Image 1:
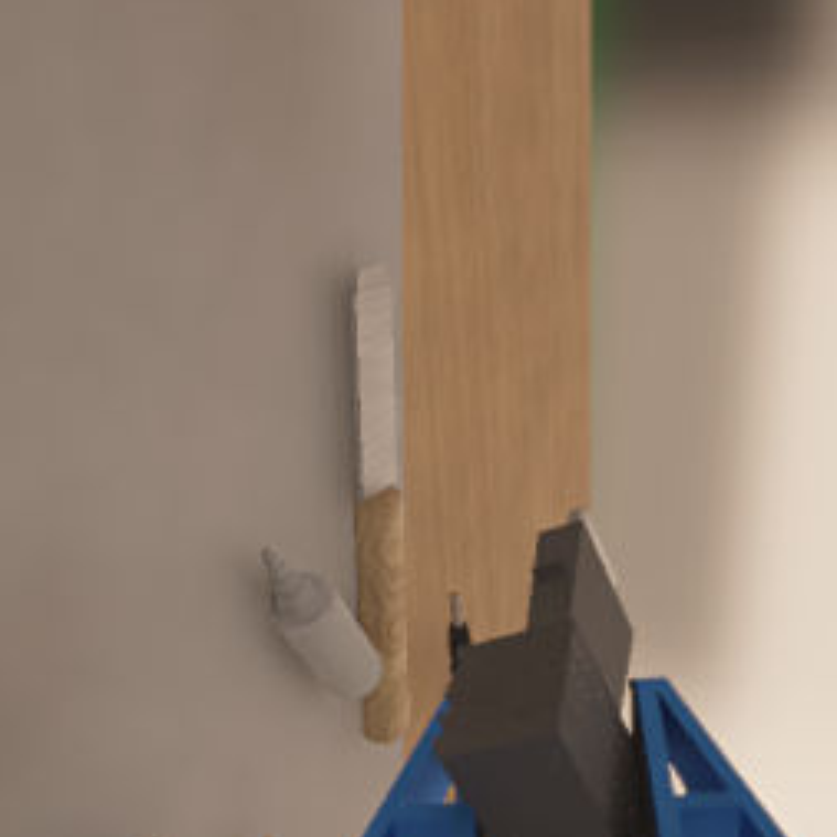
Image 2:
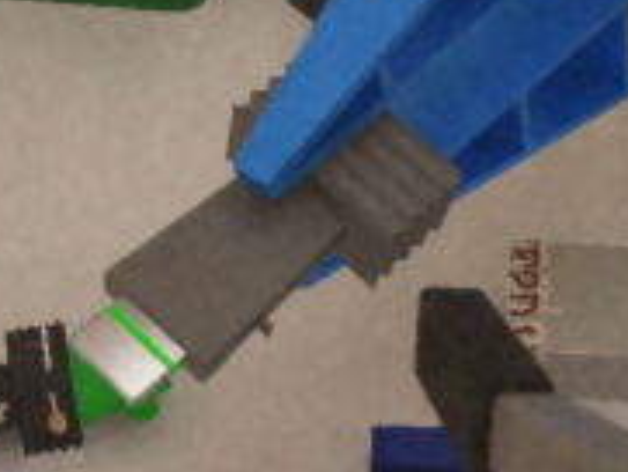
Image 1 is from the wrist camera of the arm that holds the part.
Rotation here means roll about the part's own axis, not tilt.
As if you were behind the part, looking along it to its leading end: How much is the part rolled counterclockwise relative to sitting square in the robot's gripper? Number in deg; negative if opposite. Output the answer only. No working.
+19

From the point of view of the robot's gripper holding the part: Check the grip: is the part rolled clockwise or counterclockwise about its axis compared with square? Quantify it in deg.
counterclockwise, 19°

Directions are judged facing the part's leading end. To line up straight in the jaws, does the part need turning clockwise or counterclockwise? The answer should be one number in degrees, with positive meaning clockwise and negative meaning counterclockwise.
-19
